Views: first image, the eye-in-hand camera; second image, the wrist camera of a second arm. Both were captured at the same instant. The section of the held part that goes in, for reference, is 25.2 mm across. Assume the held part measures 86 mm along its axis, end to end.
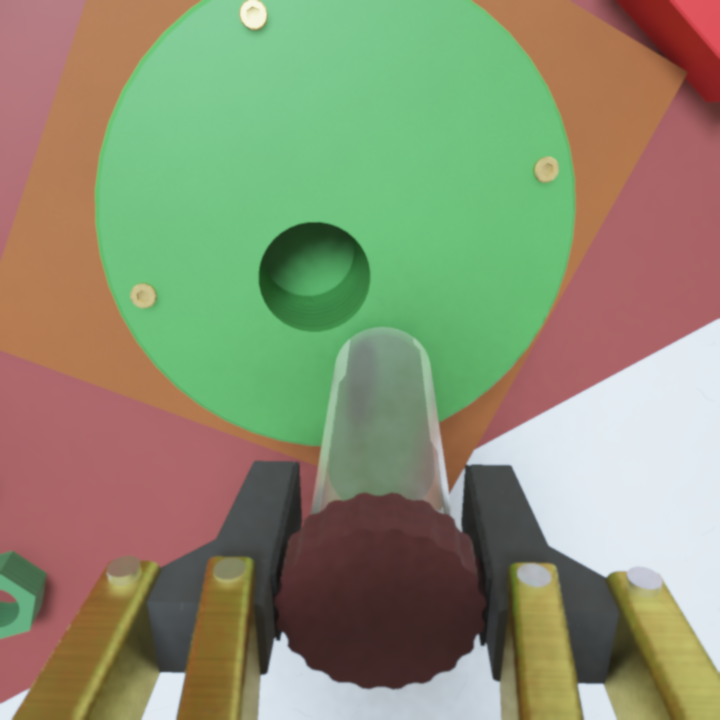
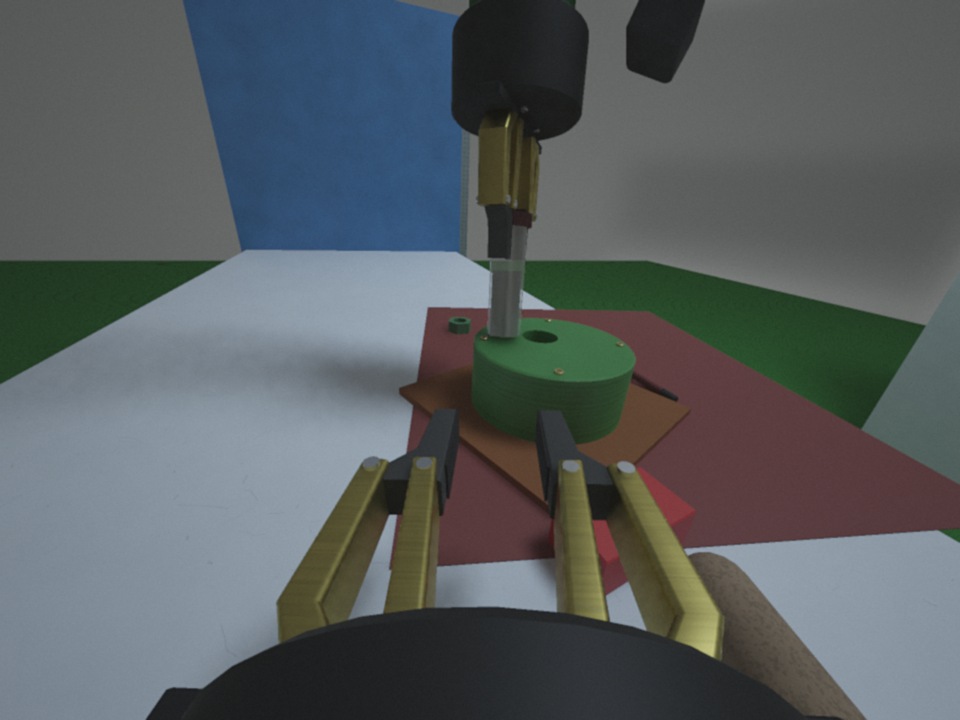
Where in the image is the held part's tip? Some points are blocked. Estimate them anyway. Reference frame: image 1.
(382, 370)
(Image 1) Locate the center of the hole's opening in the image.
(314, 278)
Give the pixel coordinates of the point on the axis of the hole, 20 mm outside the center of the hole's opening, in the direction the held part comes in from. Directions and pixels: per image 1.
(320, 298)
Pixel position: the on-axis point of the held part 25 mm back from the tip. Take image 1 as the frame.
(382, 415)
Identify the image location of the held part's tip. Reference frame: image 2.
(503, 335)
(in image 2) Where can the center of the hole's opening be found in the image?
(540, 336)
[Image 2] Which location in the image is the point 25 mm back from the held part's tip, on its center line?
(505, 302)
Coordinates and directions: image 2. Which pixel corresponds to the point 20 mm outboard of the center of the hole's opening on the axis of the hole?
(543, 312)
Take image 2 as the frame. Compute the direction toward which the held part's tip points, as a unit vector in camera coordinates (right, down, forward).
[-0.04, 0.97, 0.26]
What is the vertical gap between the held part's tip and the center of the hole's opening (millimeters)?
2.1
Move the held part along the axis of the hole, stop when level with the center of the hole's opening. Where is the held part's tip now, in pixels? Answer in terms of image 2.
(503, 337)
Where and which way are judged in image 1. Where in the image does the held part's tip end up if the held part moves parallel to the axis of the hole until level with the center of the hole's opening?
(381, 367)
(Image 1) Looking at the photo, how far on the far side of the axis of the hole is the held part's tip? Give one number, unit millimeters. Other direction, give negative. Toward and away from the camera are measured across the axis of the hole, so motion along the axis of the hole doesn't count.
28.9
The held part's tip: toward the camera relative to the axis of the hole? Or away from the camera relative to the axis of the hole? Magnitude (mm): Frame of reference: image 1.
28.9 mm away
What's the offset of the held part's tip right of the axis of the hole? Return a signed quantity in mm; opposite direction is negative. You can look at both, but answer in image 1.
8.3
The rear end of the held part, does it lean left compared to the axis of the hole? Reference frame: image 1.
yes
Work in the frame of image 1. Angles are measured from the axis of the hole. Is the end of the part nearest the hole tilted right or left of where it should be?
right
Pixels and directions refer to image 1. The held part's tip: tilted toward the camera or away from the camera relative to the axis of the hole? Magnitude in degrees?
1° toward
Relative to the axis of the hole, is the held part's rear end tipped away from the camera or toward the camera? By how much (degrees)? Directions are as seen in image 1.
1° away
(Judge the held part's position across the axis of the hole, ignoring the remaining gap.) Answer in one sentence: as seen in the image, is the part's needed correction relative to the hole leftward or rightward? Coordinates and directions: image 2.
Its needed correction is rightward.
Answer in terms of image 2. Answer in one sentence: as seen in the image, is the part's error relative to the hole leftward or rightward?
Its error is leftward.
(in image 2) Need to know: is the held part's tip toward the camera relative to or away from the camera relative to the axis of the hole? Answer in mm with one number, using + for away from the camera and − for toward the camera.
-10.5
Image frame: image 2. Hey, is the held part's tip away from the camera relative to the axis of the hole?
no
